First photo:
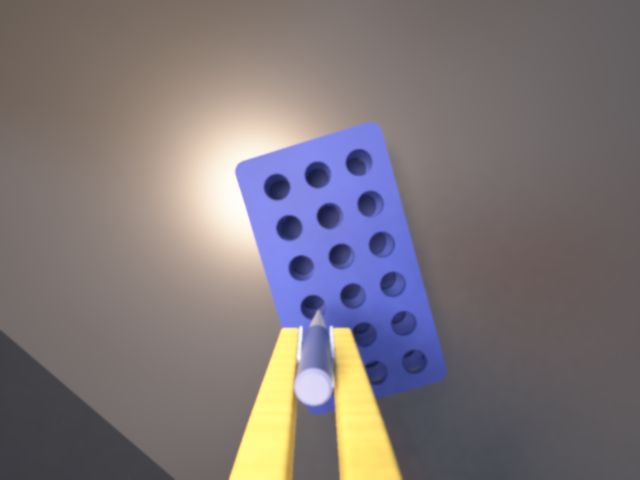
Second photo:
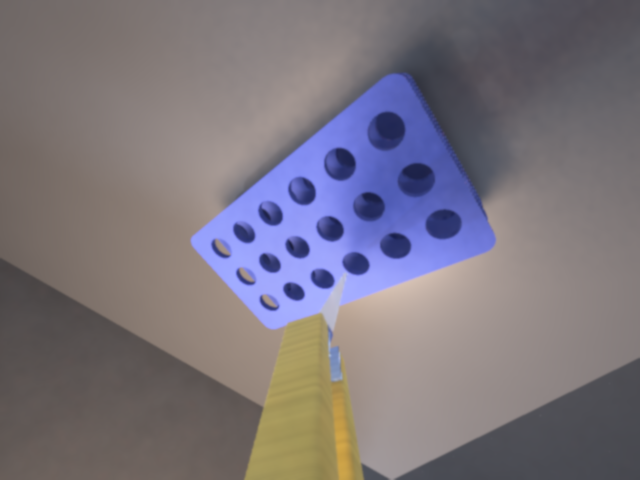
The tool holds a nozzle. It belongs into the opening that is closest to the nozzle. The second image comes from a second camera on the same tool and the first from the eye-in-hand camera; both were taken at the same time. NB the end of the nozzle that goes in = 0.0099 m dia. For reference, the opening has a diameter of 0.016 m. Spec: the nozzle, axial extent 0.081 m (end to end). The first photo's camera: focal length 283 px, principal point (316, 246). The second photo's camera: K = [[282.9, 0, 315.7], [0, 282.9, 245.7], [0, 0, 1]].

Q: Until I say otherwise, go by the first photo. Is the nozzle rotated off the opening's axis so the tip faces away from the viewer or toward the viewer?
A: Away

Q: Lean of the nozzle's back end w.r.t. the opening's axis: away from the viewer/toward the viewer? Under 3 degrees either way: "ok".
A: ok

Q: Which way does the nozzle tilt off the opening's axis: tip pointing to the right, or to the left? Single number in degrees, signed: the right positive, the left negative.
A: 1

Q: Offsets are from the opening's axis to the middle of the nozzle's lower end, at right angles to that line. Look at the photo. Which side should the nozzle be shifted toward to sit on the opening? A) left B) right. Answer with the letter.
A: A

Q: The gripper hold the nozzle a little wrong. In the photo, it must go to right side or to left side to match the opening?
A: Left side

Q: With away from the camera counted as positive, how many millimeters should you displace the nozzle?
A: 1.6 mm

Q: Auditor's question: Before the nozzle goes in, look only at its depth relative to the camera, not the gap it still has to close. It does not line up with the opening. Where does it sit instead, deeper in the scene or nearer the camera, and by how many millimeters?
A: Nearer the camera, 1.6 mm

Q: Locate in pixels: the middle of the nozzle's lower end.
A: (318, 312)

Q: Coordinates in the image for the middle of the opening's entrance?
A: (313, 307)

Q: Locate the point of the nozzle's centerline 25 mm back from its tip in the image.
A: (317, 326)

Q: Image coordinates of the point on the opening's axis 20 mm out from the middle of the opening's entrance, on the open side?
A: (312, 318)

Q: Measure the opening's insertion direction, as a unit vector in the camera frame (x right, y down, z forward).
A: [0.00, -0.07, 1.00]

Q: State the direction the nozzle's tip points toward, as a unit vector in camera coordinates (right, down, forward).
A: [0.03, -0.04, 1.00]

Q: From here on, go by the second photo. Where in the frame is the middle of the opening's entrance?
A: (355, 263)

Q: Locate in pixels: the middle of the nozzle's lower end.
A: (345, 273)

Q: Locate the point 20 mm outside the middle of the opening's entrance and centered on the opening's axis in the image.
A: (347, 285)

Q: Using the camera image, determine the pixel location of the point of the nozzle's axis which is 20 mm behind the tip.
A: (334, 299)

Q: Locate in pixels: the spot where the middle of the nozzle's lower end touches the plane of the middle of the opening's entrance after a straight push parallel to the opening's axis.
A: (351, 259)

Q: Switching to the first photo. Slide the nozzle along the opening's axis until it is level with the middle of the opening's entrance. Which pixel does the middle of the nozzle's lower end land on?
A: (318, 305)
